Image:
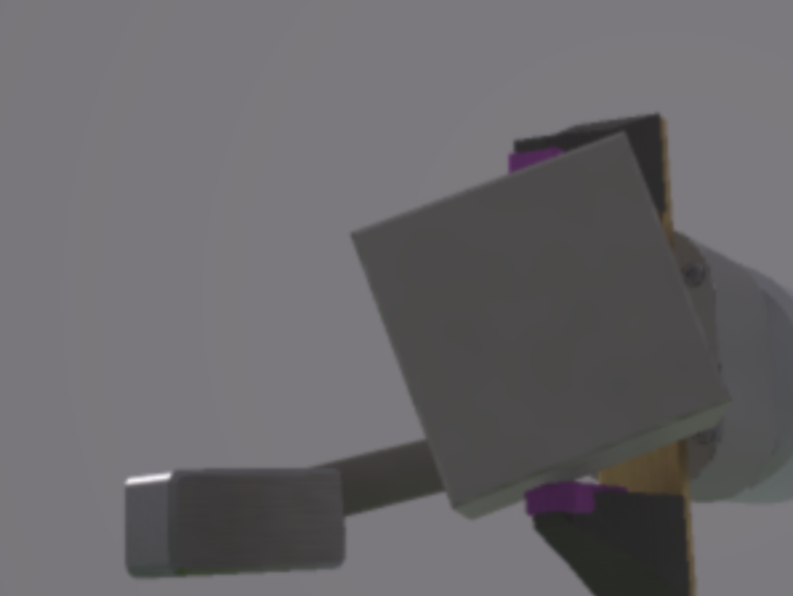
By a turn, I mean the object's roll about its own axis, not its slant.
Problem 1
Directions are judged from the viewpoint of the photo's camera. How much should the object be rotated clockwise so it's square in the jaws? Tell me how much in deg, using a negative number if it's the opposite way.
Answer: 18
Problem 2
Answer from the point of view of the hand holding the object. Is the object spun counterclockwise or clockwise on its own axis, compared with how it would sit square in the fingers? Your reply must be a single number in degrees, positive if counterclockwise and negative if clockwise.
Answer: -18
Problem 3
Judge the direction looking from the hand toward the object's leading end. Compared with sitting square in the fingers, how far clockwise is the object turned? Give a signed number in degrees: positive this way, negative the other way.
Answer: 18
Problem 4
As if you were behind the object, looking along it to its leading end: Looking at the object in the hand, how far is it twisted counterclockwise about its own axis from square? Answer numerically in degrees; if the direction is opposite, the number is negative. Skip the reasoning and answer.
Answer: -18
